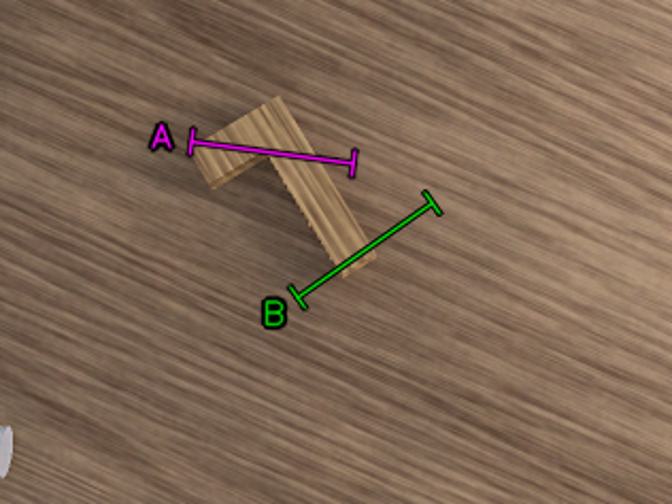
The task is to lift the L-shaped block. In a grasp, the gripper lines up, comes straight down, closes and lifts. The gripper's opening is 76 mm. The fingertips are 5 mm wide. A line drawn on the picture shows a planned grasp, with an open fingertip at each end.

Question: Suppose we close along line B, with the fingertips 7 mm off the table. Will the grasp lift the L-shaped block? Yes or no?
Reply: Yes
